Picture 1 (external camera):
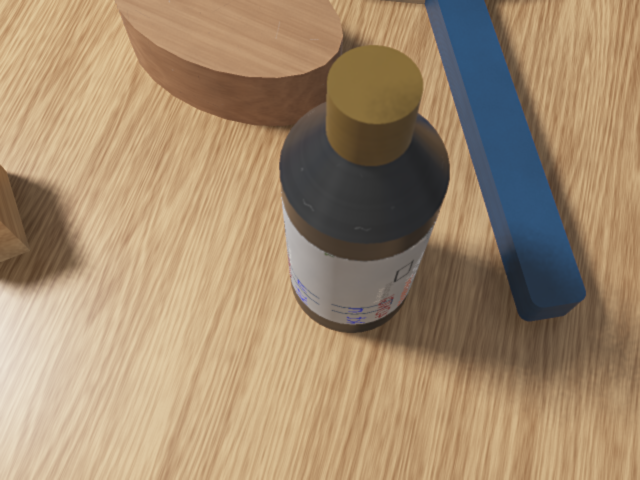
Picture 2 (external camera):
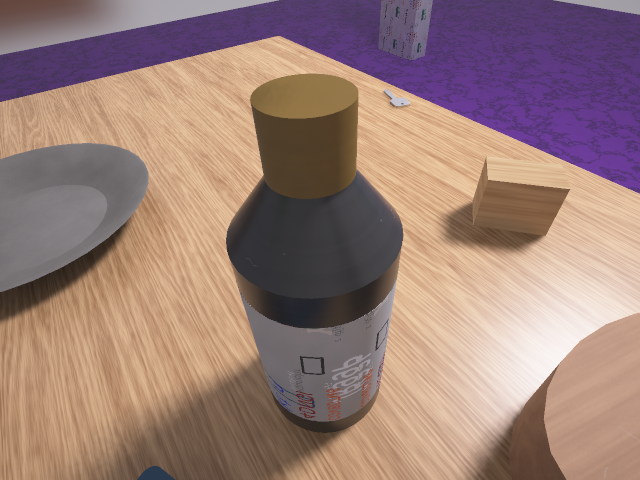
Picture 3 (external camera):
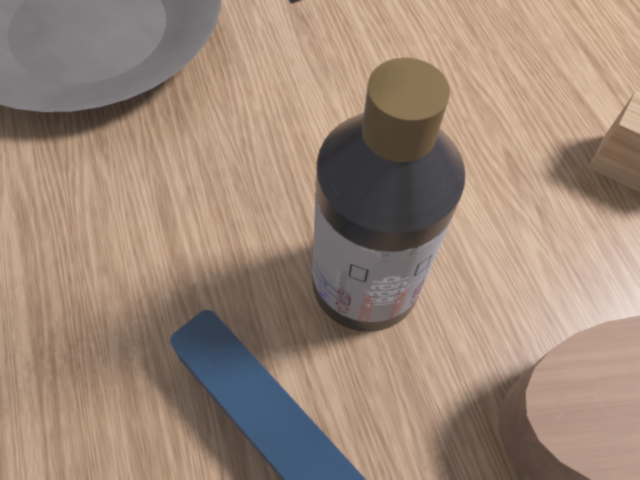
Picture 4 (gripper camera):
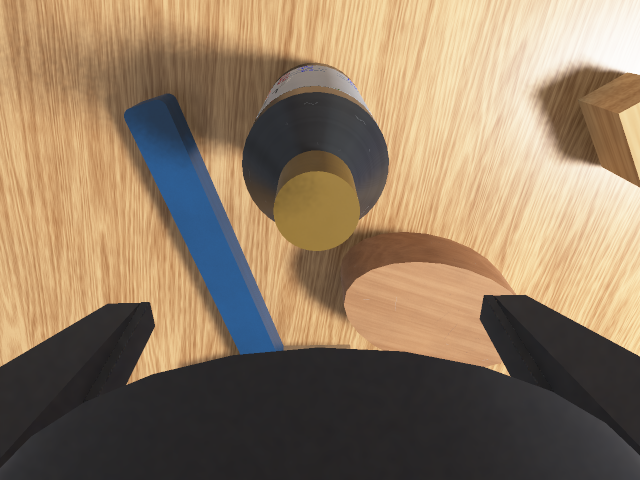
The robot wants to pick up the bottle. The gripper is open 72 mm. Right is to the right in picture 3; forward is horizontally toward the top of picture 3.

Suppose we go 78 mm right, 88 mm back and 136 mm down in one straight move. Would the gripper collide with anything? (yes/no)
no
